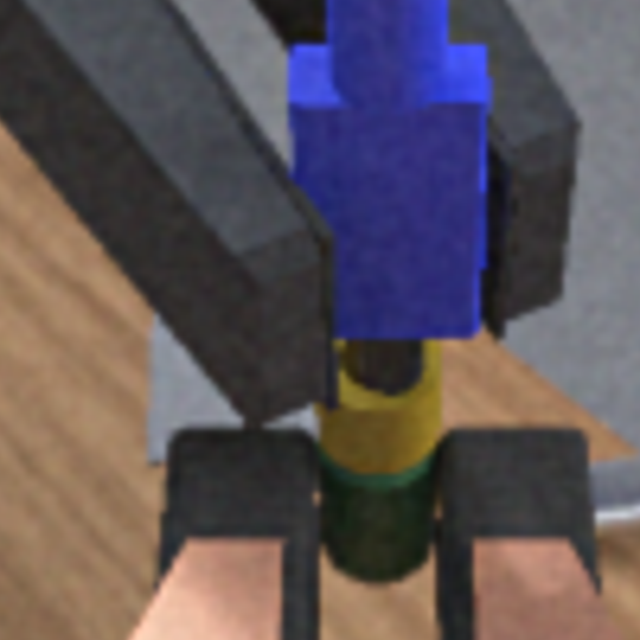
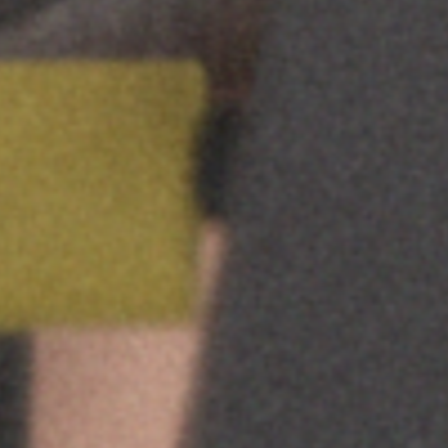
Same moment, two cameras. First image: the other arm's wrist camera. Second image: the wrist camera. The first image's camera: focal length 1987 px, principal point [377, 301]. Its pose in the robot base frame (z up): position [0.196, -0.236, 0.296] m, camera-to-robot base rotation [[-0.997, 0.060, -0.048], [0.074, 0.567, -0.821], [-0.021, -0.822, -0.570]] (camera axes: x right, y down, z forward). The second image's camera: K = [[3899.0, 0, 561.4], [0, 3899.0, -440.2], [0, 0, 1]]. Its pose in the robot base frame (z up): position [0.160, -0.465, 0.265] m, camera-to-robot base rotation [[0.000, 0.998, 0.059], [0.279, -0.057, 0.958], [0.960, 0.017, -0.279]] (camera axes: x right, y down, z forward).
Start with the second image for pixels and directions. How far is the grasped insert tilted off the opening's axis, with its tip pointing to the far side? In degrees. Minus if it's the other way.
1
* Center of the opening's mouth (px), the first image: [377, 358]
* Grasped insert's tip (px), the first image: [391, 371]
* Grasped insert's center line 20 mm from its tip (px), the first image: [389, 163]
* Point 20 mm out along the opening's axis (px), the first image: [377, 155]
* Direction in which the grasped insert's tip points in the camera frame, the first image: [0.01, 0.65, 0.76]
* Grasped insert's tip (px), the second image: [204, 162]
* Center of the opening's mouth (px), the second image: [194, 194]
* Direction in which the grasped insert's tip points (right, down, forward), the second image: [-1.00, -0.01, 0.02]
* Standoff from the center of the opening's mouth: 0.2 mm
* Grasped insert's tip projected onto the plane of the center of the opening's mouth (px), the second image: [198, 162]
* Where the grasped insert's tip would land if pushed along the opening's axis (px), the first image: [391, 373]
